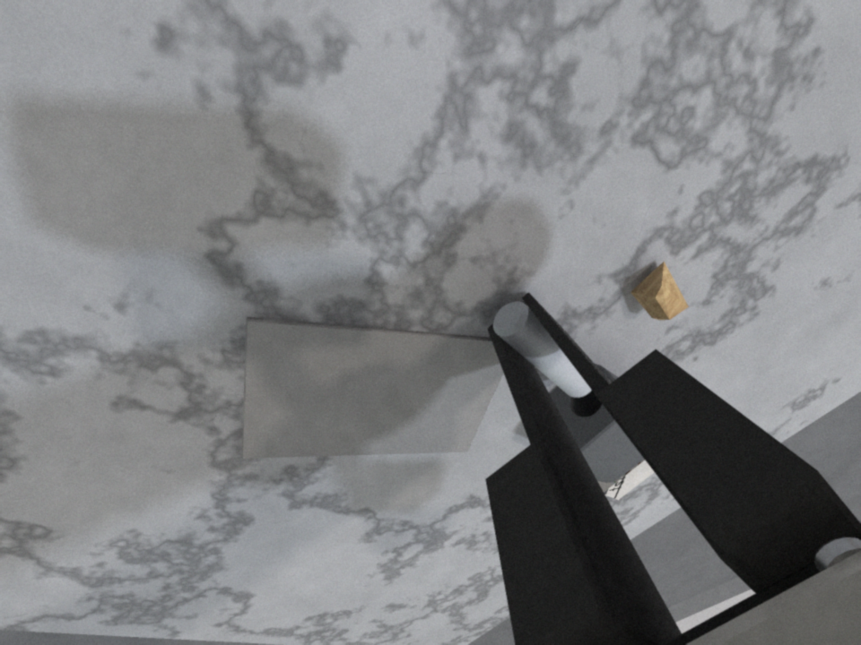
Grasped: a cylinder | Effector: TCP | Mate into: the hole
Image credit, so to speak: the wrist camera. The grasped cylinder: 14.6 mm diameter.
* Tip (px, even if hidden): [580, 383]
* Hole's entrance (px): [585, 398]
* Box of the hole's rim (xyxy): [568, 380, 603, 417]
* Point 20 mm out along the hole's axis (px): [559, 383]
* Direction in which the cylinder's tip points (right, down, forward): [0.66, 0.51, 0.55]
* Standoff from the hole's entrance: 7.6 mm
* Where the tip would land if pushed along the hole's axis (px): [589, 389]
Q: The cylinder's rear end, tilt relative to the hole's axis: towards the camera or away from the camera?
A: Towards
